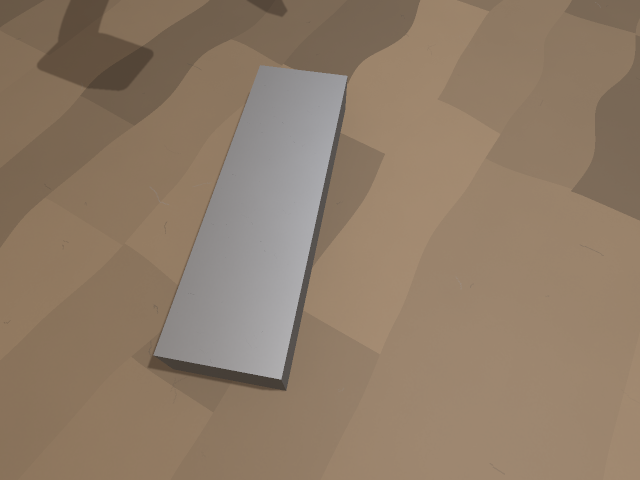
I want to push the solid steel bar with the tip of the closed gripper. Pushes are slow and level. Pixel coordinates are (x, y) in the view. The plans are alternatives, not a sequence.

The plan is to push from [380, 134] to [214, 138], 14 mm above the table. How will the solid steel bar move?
It slides, and turns counterclockwise by about 40° (seen from above).

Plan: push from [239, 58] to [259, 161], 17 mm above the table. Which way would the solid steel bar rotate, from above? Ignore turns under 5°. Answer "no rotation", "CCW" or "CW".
CW

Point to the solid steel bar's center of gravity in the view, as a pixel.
[271, 204]

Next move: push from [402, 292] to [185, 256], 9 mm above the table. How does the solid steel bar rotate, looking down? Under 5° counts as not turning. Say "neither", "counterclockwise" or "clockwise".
clockwise

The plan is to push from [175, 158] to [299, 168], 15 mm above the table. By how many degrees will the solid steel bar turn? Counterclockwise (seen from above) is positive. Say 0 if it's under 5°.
-27

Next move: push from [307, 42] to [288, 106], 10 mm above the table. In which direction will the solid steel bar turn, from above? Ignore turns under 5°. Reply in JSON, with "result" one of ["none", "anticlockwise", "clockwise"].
{"result": "none"}

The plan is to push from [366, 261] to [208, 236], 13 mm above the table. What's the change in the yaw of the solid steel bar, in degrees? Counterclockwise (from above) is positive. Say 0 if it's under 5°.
-34

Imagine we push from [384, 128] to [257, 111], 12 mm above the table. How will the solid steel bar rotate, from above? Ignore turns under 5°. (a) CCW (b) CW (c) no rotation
a

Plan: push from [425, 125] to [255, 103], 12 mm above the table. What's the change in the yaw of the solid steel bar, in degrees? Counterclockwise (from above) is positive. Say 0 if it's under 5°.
29

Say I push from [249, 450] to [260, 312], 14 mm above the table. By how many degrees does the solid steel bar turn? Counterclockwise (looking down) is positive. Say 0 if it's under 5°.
0
